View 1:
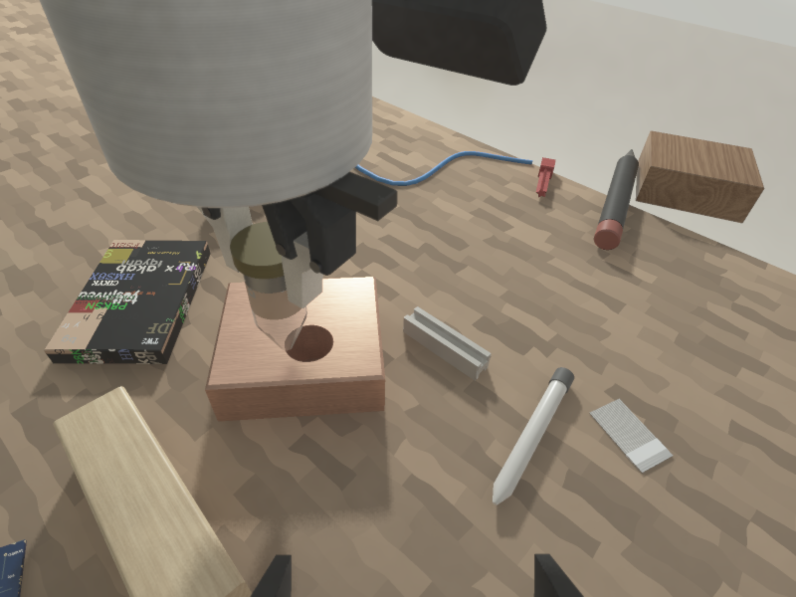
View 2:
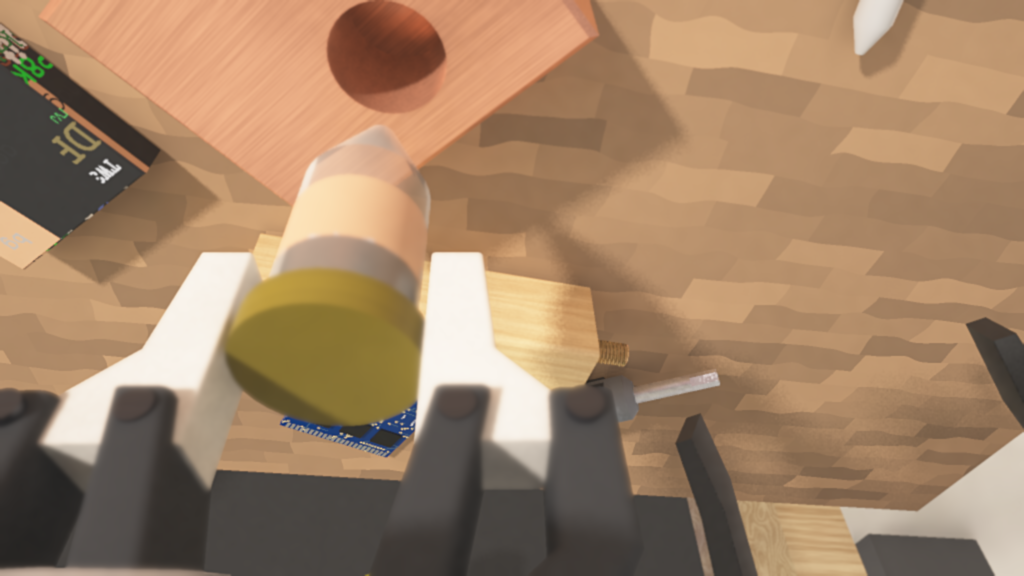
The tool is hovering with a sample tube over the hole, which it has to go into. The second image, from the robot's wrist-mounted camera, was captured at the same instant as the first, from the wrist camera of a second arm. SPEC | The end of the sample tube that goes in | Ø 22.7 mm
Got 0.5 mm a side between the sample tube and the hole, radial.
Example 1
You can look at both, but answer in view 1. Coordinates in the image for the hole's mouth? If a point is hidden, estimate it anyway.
(309, 342)
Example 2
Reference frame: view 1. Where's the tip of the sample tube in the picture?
(286, 345)
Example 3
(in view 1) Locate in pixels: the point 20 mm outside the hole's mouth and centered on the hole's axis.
(305, 314)
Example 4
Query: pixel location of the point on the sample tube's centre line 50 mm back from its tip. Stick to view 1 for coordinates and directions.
(270, 262)
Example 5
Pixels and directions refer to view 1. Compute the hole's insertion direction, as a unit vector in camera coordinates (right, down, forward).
[-0.03, 0.71, 0.70]
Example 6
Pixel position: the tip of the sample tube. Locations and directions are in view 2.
(381, 137)
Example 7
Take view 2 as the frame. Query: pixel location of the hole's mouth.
(387, 60)
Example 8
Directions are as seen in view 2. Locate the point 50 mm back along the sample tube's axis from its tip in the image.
(340, 318)
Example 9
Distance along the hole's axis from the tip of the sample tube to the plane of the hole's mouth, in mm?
8.4 mm
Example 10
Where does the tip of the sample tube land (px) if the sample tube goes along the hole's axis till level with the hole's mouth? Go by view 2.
(386, 115)
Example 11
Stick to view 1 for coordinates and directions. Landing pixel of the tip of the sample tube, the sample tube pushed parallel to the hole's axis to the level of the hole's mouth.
(288, 357)
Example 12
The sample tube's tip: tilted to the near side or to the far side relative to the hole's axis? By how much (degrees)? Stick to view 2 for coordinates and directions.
0°
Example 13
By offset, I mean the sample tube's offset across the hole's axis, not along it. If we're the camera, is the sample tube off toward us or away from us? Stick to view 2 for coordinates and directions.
away from us
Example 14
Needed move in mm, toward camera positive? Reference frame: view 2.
12.2 mm
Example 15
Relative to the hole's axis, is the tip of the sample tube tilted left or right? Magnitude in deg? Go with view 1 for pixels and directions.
0°
